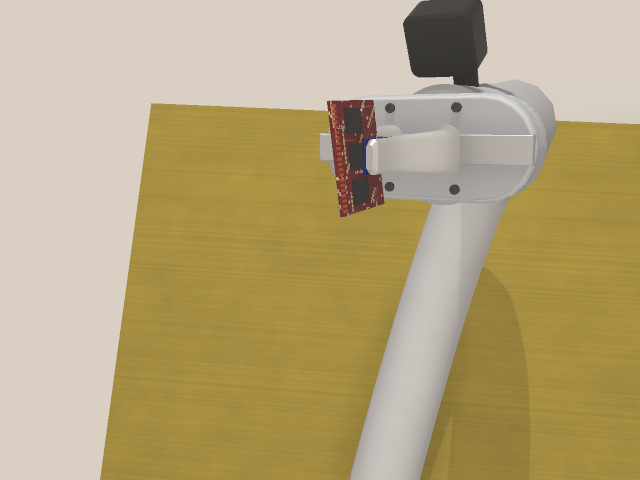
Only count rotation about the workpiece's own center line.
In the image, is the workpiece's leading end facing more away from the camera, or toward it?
Toward

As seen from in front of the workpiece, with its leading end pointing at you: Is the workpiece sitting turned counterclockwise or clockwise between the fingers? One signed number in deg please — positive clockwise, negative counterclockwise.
-7
